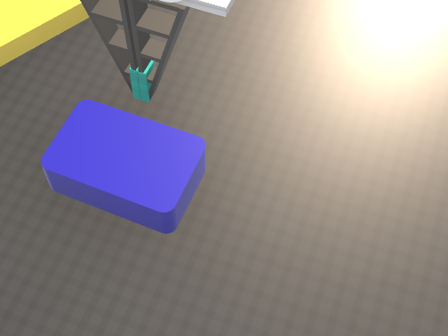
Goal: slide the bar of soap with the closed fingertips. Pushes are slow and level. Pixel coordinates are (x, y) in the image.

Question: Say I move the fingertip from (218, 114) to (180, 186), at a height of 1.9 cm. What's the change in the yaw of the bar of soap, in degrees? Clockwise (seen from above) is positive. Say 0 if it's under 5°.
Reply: 33
